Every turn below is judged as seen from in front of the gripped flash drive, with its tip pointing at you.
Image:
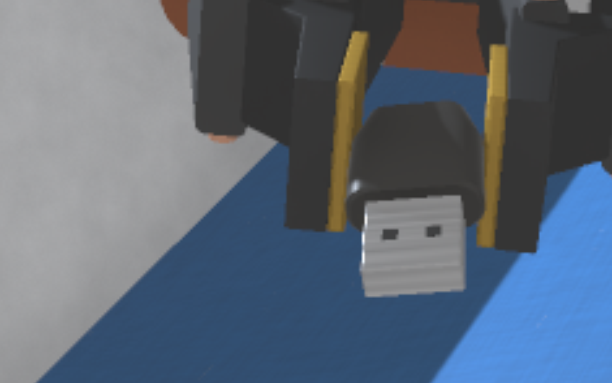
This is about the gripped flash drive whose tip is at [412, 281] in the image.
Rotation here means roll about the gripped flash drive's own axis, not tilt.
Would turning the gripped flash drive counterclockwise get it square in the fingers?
No

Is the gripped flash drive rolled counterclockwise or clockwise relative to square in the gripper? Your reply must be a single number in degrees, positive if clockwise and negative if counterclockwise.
-10.4

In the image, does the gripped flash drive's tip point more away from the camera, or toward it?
Toward
